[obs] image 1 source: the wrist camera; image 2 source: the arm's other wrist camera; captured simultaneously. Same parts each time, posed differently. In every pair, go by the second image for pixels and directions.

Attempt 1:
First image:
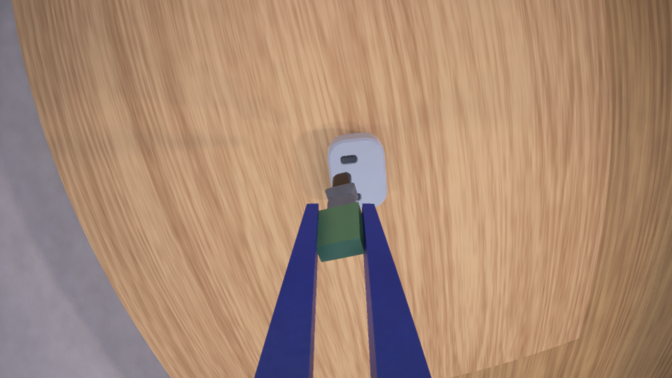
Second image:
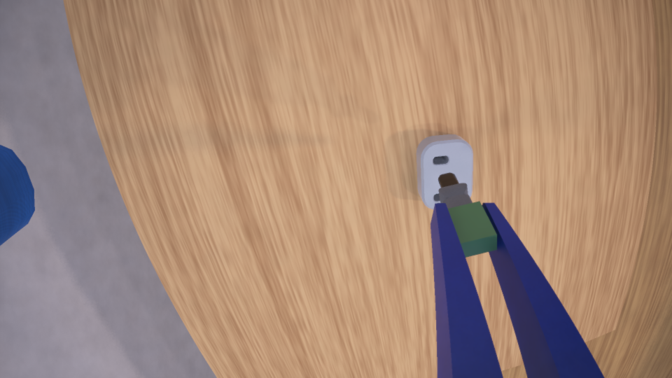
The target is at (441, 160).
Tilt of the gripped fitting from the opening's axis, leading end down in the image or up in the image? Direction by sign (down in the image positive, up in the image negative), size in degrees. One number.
-8.6
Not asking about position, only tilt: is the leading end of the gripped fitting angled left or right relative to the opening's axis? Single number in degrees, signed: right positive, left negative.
2.0
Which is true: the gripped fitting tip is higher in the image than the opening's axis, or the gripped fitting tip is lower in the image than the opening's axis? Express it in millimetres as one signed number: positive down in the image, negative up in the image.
0.5
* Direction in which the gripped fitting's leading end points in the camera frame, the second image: [0.03, -0.52, 0.86]

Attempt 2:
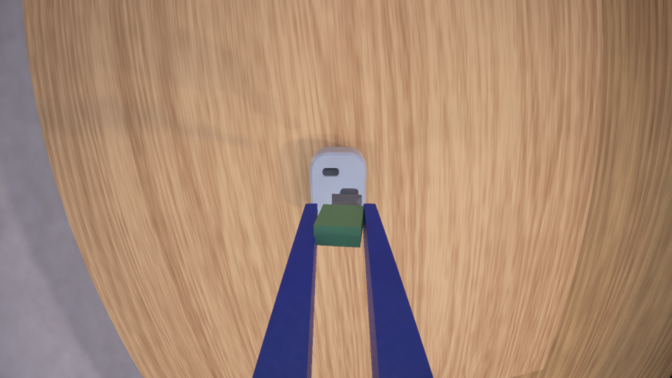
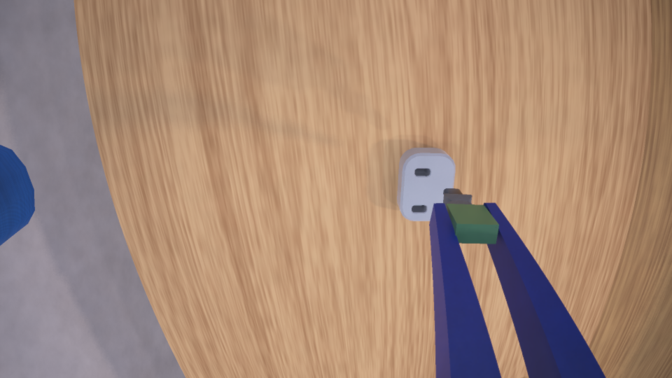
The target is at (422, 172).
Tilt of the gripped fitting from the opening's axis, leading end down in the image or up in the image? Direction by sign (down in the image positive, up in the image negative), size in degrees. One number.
5.1
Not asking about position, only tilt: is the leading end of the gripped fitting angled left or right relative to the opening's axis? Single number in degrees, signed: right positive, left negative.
6.7
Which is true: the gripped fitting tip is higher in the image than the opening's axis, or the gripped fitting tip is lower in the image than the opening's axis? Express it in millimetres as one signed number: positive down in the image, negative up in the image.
1.6
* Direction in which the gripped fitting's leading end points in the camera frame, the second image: [0.12, -0.28, 0.95]

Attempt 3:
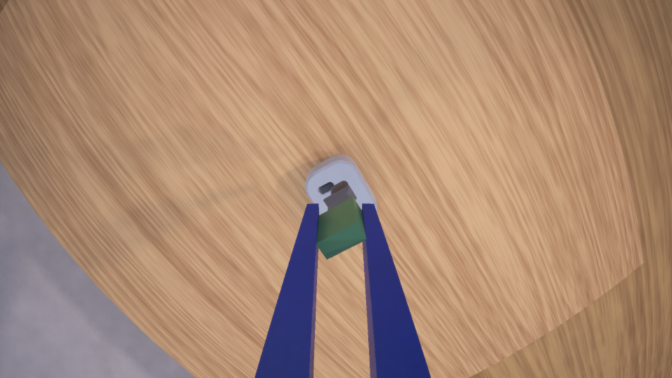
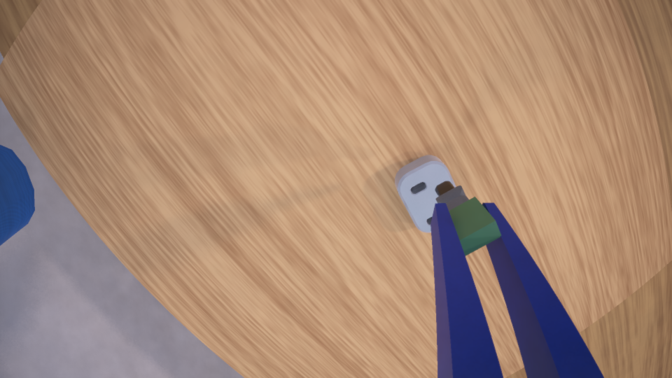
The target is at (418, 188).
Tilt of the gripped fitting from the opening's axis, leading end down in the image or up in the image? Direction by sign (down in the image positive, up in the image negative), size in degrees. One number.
0.0
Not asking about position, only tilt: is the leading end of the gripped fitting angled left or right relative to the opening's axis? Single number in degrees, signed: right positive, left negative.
0.0
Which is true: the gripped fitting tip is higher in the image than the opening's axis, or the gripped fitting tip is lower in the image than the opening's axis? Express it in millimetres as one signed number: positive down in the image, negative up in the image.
-9.6
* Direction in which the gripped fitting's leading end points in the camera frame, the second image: [0.00, -0.37, 0.93]

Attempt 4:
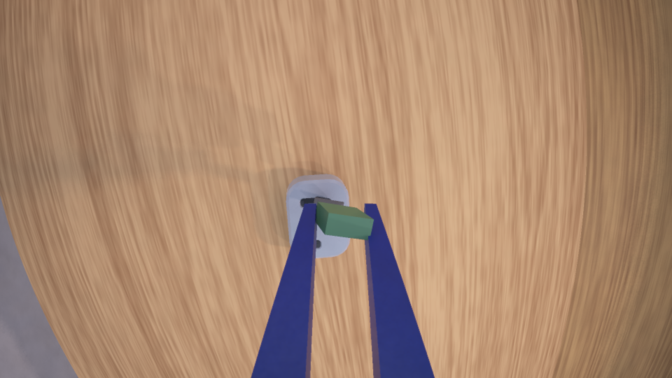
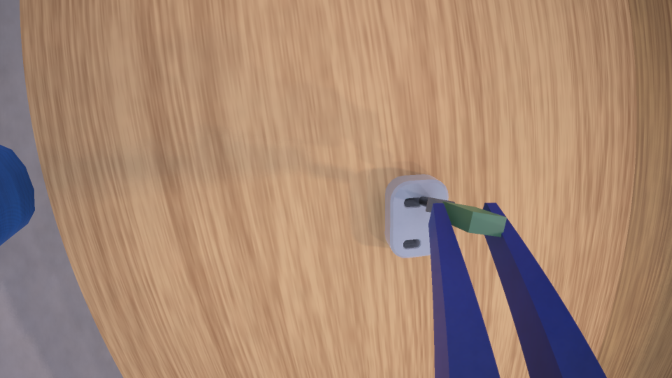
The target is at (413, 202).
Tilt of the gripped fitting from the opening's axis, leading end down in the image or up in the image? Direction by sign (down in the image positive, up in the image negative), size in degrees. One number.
6.9
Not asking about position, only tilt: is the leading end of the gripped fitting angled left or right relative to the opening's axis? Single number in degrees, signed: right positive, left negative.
-6.3
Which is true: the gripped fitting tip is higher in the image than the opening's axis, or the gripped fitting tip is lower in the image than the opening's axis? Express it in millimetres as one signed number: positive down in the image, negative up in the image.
-1.0
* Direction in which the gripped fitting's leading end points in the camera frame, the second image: [-0.21, -0.13, 0.97]

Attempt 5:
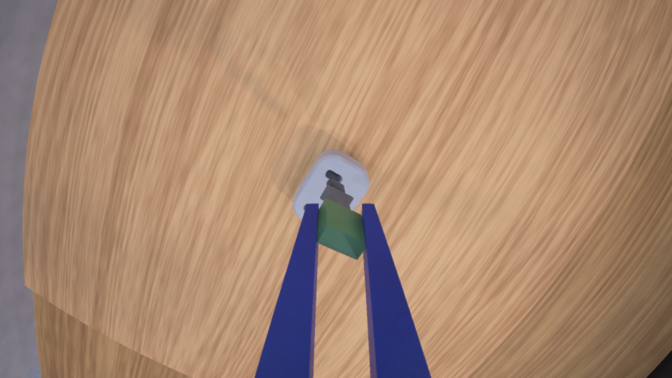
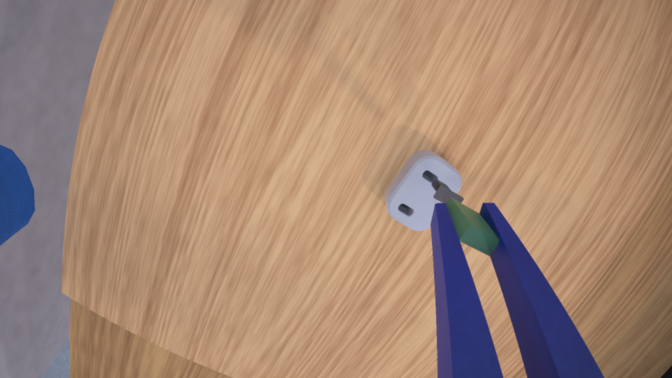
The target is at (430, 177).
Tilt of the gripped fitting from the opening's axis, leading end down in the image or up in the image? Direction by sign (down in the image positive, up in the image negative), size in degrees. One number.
-1.9
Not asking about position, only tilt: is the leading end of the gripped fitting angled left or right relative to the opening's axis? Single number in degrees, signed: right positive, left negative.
-2.9
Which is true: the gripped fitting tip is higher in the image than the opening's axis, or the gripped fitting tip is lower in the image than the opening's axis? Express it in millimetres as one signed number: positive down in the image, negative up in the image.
-1.2
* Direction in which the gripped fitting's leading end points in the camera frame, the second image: [-0.05, -0.40, 0.92]
